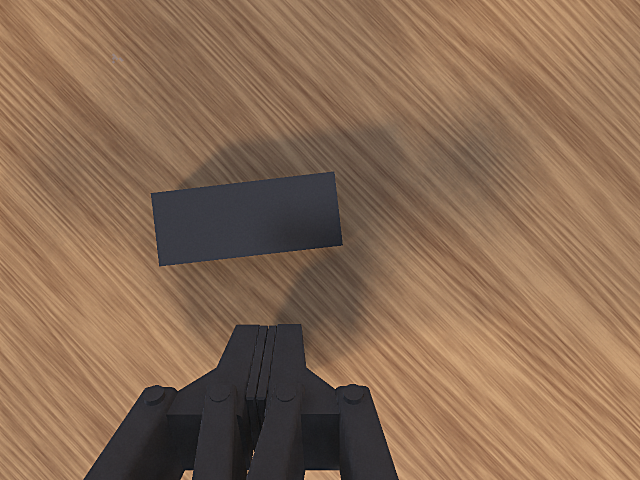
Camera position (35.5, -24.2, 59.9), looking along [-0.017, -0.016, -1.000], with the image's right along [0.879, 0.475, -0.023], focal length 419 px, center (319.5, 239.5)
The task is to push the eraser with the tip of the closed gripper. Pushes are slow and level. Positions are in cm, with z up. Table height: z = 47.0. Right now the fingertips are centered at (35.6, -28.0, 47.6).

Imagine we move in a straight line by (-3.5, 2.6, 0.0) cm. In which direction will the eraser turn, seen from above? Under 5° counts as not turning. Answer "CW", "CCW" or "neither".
CW
